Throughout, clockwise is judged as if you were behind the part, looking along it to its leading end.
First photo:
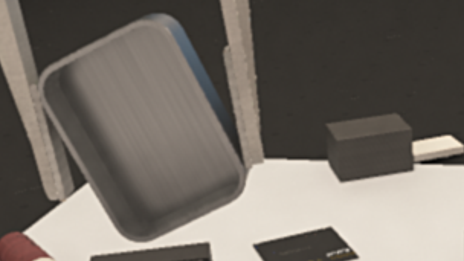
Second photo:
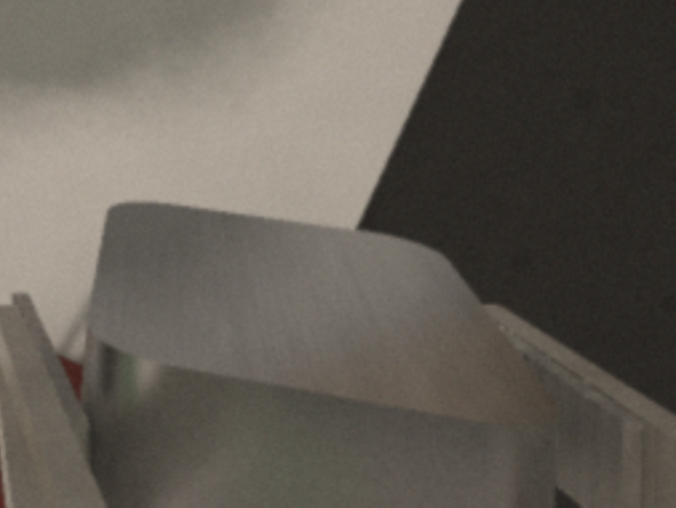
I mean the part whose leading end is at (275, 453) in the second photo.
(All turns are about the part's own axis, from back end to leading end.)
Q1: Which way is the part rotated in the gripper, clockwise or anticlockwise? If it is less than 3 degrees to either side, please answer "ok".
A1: clockwise
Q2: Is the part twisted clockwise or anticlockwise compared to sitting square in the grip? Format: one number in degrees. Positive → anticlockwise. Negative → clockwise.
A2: -17
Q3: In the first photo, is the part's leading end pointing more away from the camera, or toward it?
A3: toward
